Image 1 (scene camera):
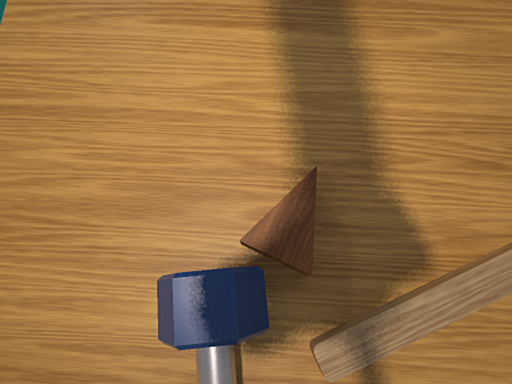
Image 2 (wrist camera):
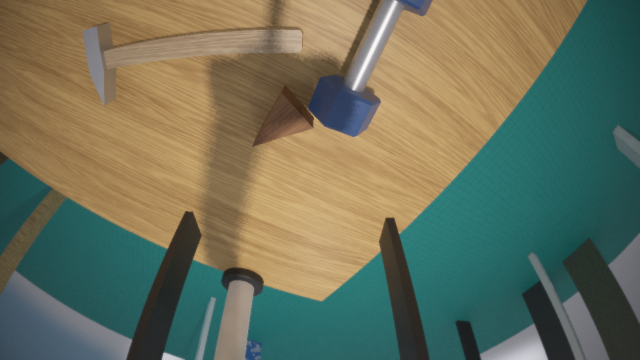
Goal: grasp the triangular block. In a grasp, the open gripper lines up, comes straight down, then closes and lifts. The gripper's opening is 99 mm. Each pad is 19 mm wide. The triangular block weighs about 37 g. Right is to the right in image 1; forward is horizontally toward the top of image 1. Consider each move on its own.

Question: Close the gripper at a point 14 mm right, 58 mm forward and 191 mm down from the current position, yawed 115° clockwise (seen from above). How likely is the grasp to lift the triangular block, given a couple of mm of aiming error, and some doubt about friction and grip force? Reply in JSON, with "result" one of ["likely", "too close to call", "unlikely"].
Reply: {"result": "unlikely"}

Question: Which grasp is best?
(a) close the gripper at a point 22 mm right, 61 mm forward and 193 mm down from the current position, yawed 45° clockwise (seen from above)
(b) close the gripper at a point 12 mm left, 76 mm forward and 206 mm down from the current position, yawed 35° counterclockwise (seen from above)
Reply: (a)

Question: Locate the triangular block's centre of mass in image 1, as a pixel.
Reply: (287, 228)

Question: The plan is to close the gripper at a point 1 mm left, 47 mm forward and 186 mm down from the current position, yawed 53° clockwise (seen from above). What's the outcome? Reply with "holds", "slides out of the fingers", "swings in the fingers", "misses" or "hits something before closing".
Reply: holds

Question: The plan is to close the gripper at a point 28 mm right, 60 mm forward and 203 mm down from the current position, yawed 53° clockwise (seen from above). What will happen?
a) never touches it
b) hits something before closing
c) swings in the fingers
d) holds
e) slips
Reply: d

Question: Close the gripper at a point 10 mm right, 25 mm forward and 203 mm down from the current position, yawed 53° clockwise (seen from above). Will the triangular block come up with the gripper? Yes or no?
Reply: Yes
